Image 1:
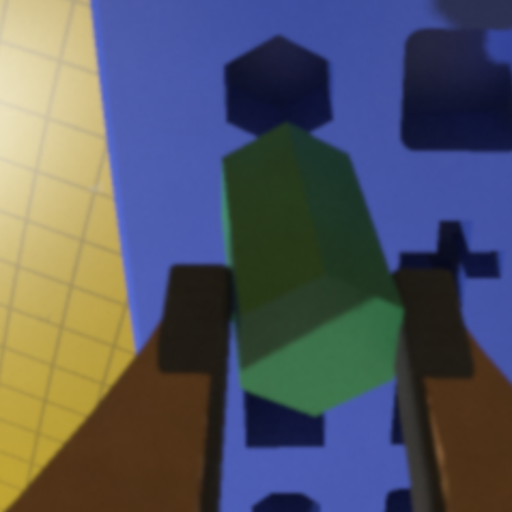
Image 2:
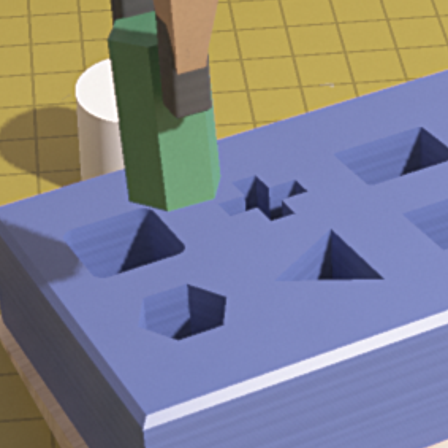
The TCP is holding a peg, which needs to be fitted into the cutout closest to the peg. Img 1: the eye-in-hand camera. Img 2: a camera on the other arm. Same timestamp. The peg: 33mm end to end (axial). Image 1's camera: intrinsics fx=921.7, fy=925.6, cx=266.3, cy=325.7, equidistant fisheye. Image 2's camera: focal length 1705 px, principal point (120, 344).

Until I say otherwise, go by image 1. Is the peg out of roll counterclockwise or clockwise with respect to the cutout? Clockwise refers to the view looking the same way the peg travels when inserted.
Clockwise
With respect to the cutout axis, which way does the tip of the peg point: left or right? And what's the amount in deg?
Left, 5.4°
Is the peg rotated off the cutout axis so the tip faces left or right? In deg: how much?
Left, 5.4°
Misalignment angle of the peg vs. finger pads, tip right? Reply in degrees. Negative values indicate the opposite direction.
-6.1
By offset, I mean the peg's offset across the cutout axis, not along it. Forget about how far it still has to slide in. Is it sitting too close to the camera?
No
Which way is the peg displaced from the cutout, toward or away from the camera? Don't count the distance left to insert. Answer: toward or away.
away
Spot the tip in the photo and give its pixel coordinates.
(284, 187)
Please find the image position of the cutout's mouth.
(279, 92)
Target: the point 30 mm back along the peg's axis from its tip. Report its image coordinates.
(316, 331)
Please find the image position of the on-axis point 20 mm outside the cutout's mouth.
(281, 151)
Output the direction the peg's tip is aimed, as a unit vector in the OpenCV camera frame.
[-0.10, -0.63, 0.77]
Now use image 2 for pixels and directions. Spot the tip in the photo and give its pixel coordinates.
(175, 189)
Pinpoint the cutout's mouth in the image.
(182, 311)
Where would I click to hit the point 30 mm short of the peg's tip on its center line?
(157, 42)
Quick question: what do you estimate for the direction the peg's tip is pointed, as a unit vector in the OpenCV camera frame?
[0.12, 0.85, 0.51]
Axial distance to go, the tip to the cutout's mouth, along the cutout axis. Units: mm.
28.4 mm
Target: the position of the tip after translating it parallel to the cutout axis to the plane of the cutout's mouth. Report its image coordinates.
(186, 309)
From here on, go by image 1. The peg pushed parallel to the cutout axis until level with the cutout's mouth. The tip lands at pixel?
(281, 97)
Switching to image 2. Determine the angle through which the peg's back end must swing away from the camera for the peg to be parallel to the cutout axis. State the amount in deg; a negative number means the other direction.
-5.3
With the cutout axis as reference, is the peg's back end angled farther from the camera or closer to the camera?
Farther
